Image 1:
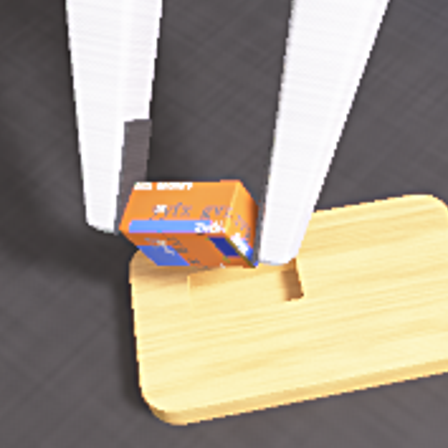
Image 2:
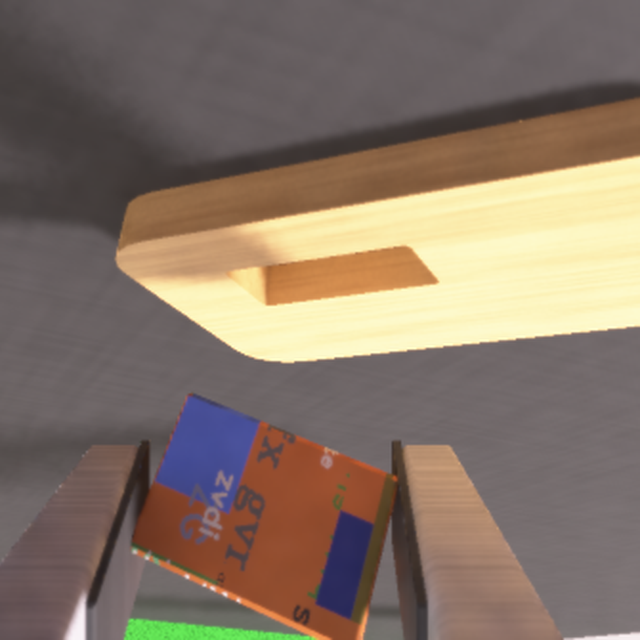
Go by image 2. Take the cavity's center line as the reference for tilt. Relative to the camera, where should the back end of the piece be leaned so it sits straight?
Toward the camera

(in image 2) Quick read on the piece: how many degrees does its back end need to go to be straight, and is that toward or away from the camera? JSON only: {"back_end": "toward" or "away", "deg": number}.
{"back_end": "toward", "deg": 7}

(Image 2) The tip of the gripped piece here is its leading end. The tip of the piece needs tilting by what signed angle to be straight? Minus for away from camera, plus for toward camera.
-7°

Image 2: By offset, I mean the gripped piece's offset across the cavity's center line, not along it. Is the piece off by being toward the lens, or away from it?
Away from the lens, 2.3 mm.

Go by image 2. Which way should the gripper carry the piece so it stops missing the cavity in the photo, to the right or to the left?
It should carry it to the right.

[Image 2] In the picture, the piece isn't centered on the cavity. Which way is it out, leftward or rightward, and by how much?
Leftward, 5.2 mm

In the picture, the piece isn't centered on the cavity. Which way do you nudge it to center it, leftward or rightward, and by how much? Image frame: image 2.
Rightward, 5.2 mm

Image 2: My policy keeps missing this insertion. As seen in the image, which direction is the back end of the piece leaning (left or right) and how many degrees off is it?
Left, 17 degrees

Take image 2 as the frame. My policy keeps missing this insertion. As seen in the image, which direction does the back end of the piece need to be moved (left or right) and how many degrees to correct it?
Right, 17 degrees
